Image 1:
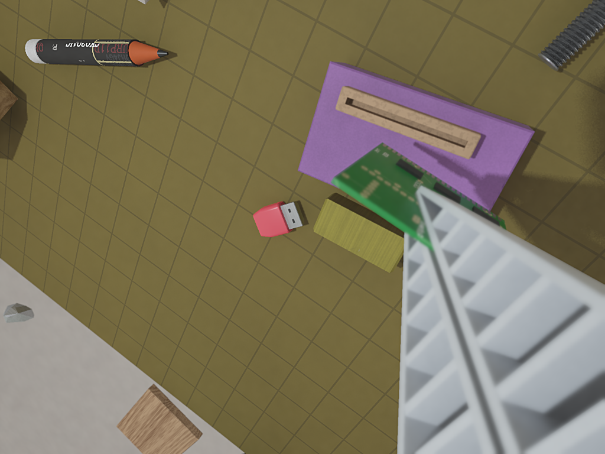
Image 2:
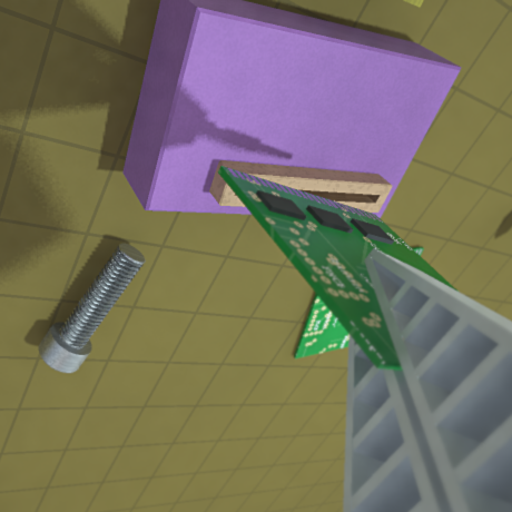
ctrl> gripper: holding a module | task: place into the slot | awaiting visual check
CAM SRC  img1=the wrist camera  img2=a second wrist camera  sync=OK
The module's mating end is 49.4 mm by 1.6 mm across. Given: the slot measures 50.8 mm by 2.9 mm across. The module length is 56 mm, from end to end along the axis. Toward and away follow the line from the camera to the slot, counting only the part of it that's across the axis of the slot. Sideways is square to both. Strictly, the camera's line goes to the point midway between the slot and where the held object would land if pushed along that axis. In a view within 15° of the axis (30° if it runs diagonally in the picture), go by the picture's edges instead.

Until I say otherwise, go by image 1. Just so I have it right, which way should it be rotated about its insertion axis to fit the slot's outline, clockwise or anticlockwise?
Anticlockwise

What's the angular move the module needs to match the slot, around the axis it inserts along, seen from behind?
11 degrees counterclockwise

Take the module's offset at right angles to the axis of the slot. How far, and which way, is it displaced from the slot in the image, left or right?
18 mm right

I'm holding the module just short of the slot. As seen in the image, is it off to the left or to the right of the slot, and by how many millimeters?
To the right, 18 mm

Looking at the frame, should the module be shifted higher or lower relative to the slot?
Higher

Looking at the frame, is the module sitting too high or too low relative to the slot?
Too low

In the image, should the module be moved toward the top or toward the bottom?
Top
